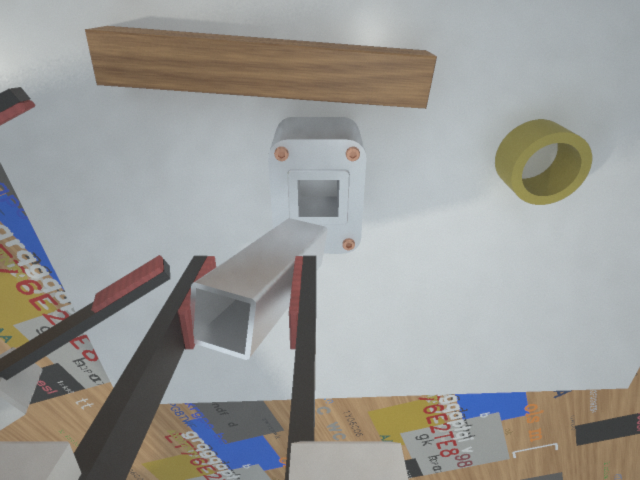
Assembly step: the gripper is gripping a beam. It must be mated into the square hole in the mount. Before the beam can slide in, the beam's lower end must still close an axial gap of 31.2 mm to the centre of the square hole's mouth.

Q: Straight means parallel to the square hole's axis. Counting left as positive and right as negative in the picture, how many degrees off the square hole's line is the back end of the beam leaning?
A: 16°

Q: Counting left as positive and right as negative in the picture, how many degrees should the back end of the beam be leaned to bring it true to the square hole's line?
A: -16°

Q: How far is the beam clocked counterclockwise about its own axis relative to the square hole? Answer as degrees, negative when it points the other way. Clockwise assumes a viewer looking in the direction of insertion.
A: -7

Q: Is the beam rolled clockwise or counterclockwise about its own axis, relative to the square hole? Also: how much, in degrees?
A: Clockwise, 7°

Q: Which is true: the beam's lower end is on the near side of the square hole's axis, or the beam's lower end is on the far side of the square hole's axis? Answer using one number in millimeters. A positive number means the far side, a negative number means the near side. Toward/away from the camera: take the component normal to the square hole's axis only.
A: 2

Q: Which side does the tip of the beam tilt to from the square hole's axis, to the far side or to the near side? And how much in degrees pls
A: Far side, 14°

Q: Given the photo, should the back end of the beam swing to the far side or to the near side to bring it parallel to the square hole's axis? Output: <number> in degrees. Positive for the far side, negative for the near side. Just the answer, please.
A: 14

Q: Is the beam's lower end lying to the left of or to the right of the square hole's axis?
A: Left

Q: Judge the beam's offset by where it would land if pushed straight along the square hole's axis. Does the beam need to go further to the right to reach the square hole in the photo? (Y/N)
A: Y

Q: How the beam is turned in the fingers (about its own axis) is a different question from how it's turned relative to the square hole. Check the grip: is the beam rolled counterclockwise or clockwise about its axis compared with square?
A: Clockwise

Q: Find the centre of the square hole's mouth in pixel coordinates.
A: (318, 199)

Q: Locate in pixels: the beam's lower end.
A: (304, 242)

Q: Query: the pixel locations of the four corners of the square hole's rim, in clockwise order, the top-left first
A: (297, 180), (339, 180), (338, 217), (298, 217)

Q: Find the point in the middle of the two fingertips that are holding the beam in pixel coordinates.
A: (256, 272)

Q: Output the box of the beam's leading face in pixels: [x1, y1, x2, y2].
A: [281, 217, 328, 267]

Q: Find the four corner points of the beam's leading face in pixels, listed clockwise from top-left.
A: (286, 217), (328, 227), (321, 267), (281, 257)

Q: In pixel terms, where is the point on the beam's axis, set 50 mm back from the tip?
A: (239, 303)

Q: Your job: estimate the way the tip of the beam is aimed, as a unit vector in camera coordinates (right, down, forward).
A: [0.27, -0.28, 0.92]

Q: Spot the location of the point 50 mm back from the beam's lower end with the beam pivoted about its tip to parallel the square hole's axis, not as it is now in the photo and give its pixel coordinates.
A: (297, 352)

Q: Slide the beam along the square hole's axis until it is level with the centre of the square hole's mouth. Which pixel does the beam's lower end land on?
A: (306, 202)
